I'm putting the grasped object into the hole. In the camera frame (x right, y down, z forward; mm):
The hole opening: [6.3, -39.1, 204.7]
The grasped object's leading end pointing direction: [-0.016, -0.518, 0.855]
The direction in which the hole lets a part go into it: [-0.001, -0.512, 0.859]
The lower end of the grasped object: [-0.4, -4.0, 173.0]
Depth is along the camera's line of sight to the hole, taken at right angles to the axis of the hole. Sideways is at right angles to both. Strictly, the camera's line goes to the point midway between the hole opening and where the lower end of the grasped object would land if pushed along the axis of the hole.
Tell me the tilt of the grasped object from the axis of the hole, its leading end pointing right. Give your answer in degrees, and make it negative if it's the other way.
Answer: -1
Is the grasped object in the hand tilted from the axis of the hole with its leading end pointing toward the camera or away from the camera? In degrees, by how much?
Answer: 0°
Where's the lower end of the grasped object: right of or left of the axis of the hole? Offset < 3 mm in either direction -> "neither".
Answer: left
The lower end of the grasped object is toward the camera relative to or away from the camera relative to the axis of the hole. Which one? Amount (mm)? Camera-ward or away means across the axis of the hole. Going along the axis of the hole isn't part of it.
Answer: 14 mm away
